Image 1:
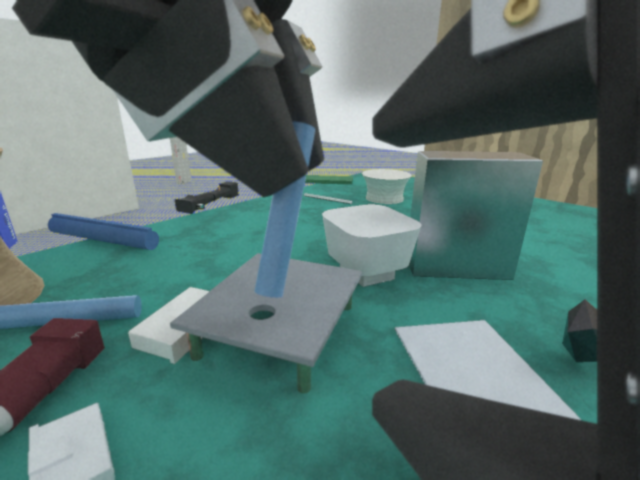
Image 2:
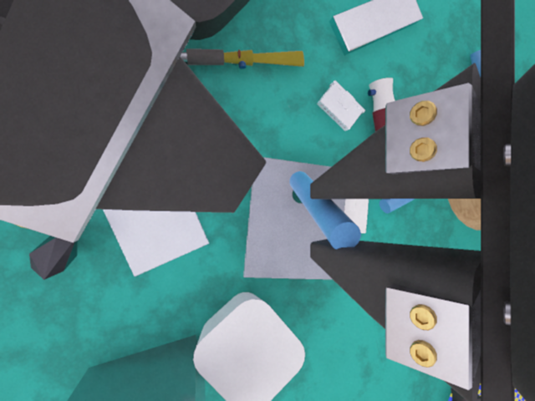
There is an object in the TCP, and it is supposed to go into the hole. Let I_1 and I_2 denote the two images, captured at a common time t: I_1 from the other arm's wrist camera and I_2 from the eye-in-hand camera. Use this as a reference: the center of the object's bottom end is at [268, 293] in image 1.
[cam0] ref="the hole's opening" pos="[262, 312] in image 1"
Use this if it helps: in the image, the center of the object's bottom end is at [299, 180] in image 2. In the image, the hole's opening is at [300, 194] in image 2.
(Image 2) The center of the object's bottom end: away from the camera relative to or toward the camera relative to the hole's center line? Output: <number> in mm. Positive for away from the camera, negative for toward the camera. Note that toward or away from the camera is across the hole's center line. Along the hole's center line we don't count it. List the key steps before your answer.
Image 2: tip at [299, 180], hole at [300, 194]
Image 1: tip at [268, 293], hole at [262, 312]
Let g be the gap along the axis, d the offset away from image 2's camera, and s the offset downward in image 2
s ≈ -7.5 mm
In image 2 it looks -0.4 mm out along the axis: 0.37 g + 0.93 d + 0.06 s = -0.4
In image 1 it looks 6.2 mm out along the axis: 0.83 g + 0.17 d + 0.53 s = 6.2
Solving: g = 13.3 mm, d = -5.3 mm
=> -5.3
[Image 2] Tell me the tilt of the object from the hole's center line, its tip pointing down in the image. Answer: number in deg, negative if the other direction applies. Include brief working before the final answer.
Tip at [299, 180]
50 mm back along its center line: [334, 222]
If it were straight, that would be at [352, 170]
The difference has a component of 49.9 px down in the image
At about 2.87 px/mm, that's 49.9 / 2.87 = 17.4 mm
Its back end leans asin(17.4 / 50) = 20° that way, so its tip points up in the image
=> -20
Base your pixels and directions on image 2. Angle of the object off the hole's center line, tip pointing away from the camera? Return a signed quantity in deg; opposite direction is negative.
9
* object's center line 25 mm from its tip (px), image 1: [281, 225]
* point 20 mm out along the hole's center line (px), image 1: [259, 266]
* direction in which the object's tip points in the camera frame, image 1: [-0.19, 0.98, 0.05]
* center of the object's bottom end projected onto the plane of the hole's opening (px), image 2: [290, 182]
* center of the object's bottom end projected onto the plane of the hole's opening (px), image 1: [270, 324]
